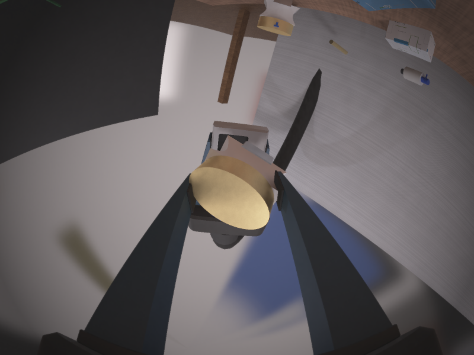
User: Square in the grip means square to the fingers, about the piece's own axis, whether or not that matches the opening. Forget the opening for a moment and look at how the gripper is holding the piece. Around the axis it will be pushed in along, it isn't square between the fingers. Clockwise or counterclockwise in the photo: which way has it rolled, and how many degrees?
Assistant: clockwise, 28 degrees
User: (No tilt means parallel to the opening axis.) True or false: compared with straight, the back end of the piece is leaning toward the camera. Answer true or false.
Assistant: true
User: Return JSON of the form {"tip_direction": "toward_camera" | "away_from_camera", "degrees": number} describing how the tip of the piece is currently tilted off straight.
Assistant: {"tip_direction": "away_from_camera", "degrees": 4}
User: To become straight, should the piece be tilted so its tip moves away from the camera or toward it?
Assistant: It should be tilted so its tip moves toward the camera.
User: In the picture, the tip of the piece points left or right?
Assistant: right
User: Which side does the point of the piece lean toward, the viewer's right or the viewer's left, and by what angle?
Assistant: The viewer's right, 19°
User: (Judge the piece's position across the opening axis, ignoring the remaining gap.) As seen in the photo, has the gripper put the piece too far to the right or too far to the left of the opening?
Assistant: It has put it too far to the right.
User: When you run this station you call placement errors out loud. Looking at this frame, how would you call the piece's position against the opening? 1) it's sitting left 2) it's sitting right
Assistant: 2
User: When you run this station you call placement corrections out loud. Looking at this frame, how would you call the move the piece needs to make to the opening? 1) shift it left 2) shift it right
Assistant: 1
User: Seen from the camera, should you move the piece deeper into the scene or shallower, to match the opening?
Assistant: Shallower
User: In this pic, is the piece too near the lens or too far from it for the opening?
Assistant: Too far
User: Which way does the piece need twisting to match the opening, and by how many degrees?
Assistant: Counterclockwise, 20°
